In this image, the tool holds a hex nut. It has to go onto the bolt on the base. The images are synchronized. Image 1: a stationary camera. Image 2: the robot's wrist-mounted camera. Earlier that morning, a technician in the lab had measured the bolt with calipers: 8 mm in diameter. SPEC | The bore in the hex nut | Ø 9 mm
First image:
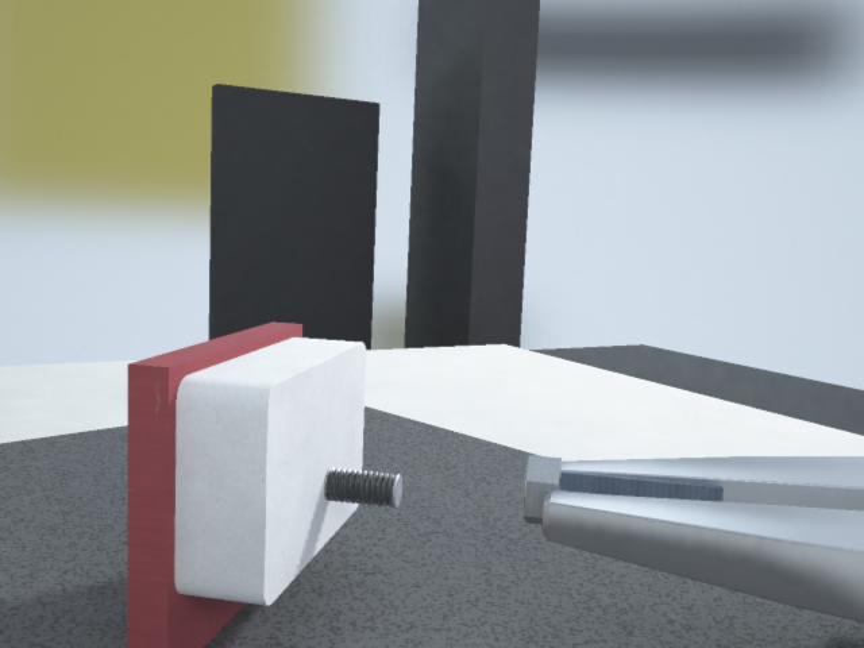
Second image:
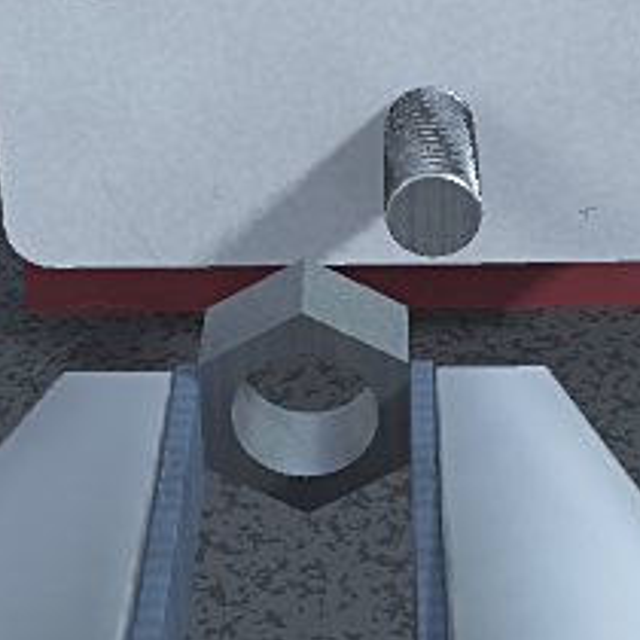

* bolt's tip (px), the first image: [398, 491]
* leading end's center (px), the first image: [526, 489]
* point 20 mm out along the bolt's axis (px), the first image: [485, 500]
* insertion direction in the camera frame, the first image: [-0.98, -0.07, 0.19]
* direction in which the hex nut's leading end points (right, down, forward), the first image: [-0.98, -0.07, 0.19]
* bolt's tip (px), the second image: [433, 216]
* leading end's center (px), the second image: [308, 354]
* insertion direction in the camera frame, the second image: [0.00, -0.41, 0.91]
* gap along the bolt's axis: 29.6 mm
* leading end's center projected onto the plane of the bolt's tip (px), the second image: [321, 147]
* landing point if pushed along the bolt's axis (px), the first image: [390, 475]
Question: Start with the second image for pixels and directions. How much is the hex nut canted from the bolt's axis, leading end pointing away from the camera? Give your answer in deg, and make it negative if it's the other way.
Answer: +0.1
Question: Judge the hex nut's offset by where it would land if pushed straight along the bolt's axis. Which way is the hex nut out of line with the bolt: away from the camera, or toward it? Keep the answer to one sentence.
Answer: It is out of line toward the camera.
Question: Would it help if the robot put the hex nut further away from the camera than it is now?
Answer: Yes
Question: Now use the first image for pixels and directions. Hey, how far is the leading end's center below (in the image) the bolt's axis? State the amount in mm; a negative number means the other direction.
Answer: -3.3
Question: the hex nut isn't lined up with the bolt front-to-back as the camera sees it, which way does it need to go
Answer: back, away from the camera
